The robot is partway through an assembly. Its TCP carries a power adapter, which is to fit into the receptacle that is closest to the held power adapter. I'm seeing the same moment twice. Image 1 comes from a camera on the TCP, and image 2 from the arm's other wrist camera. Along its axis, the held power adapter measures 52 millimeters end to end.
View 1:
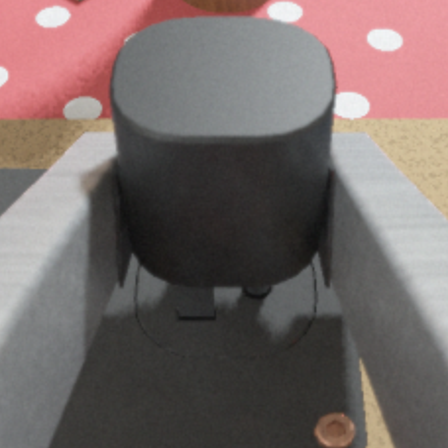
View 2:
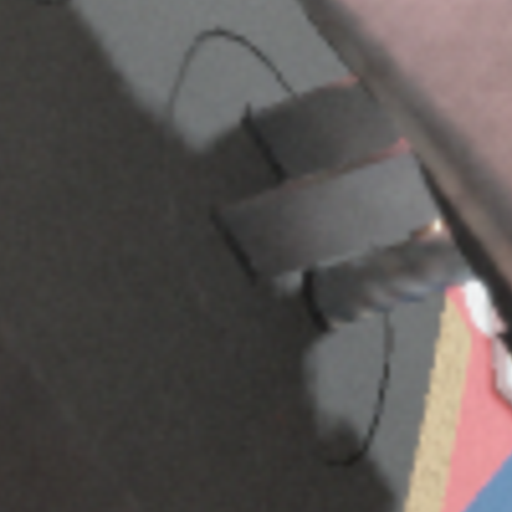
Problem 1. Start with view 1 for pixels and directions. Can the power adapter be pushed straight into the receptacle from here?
Yes. It's lined up and straight, so slide it straight in.

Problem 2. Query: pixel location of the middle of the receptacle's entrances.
(225, 286)

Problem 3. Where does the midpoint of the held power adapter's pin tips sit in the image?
(225, 285)

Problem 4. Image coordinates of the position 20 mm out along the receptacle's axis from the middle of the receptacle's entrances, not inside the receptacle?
(224, 217)

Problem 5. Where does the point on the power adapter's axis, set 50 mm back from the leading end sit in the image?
(223, 80)

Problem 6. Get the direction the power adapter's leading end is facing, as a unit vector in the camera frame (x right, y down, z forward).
[0.00, 0.73, 0.68]

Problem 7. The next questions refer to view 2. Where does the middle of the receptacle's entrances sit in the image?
(285, 245)

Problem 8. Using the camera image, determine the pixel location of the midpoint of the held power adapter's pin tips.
(287, 244)

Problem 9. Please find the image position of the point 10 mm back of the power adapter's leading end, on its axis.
(399, 206)

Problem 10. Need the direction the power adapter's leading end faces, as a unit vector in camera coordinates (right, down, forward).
[-0.75, 0.29, 0.60]

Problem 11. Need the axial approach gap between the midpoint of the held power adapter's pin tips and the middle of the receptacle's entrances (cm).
0.02 cm

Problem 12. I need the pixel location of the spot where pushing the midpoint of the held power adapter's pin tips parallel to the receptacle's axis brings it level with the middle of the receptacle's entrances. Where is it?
(285, 245)

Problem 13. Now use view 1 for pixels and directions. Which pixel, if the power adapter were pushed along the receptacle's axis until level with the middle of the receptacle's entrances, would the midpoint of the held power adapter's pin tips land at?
(225, 286)
